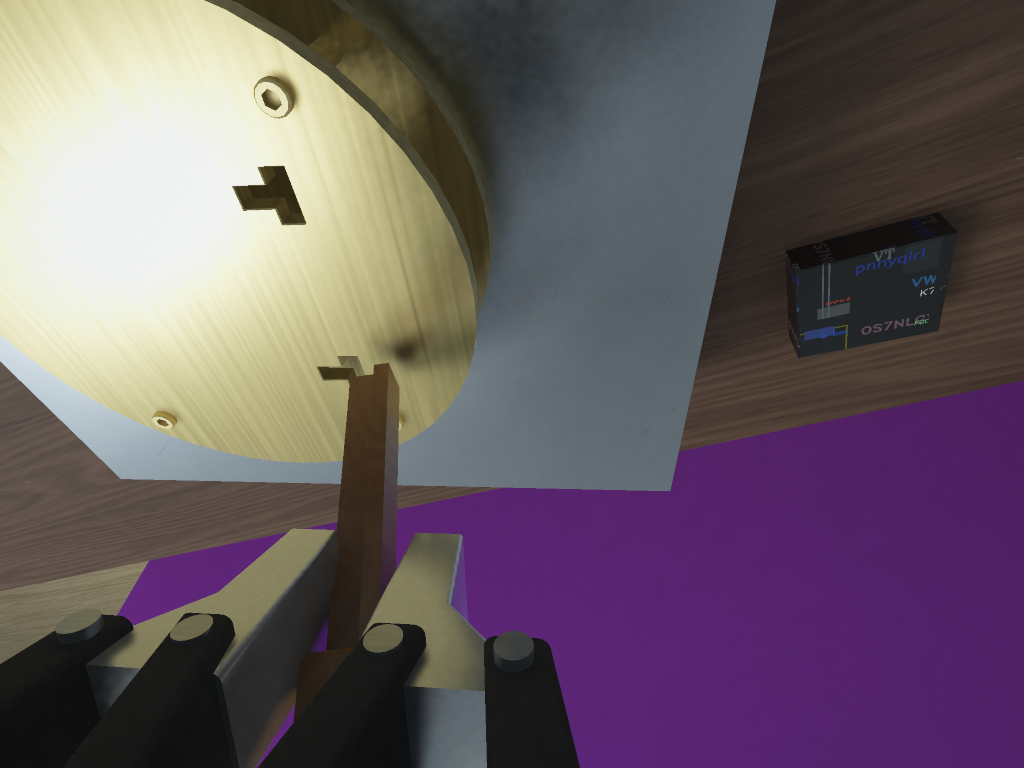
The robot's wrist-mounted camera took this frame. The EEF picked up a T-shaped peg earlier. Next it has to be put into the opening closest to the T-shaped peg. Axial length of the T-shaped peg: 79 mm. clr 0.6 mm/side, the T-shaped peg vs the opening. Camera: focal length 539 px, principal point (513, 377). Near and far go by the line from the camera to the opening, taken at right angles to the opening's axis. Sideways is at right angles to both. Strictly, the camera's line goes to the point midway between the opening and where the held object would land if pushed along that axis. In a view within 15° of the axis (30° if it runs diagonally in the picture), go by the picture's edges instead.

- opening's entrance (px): (341, 373)
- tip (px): (373, 378)
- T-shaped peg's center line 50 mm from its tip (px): (359, 624)
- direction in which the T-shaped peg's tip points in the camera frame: [-0.11, -0.80, 0.59]
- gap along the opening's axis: 5.4 mm
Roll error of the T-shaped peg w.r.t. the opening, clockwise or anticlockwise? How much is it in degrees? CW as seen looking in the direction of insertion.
0°
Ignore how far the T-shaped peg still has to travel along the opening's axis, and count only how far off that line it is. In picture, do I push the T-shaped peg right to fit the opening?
No
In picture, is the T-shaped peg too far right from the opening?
Yes
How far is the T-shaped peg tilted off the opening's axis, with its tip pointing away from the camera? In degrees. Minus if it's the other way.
-3
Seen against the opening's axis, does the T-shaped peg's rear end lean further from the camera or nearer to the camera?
further
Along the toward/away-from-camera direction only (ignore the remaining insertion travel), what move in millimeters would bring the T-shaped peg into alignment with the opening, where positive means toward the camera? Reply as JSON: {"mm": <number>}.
{"mm": -8.4}
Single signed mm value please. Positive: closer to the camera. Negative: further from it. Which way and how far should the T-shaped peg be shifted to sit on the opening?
-8.4
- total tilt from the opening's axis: 14°
